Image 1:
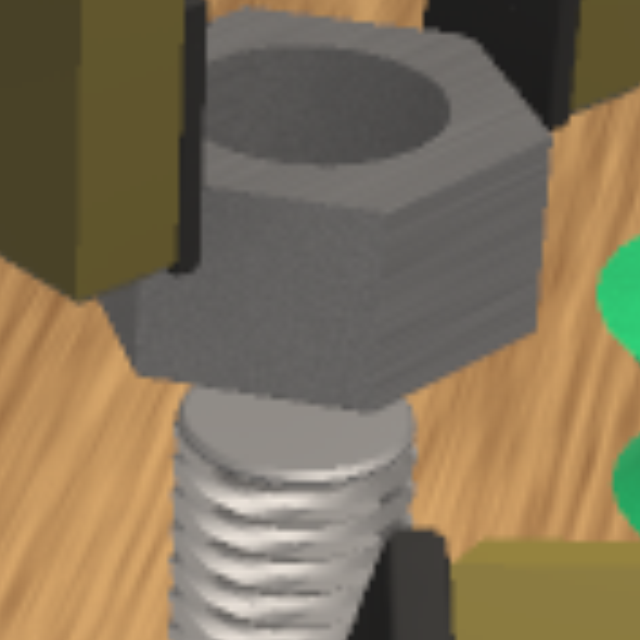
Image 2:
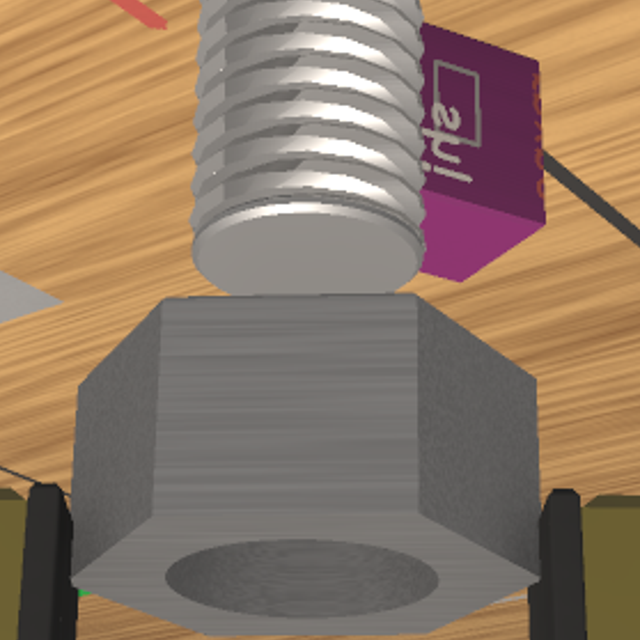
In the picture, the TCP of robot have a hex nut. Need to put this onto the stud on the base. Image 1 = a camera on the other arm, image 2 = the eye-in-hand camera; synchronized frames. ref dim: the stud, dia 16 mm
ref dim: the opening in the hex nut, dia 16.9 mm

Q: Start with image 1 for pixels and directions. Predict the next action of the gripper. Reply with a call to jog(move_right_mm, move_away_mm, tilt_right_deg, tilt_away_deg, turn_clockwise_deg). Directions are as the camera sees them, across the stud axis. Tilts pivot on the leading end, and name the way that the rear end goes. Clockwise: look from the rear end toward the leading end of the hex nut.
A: jog(0.0, 0.0, 0, 0, 0)
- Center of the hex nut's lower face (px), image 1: (302, 299)
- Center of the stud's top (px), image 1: (296, 412)
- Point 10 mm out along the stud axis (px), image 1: (303, 274)
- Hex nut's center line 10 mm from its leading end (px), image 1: (310, 156)
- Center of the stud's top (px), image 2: (307, 263)
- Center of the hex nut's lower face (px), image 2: (305, 377)
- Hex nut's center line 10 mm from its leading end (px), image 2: (303, 525)
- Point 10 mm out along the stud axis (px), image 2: (305, 403)
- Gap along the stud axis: 8.2 mm
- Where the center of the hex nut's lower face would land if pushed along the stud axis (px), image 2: (307, 263)
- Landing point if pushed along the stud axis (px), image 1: (297, 412)
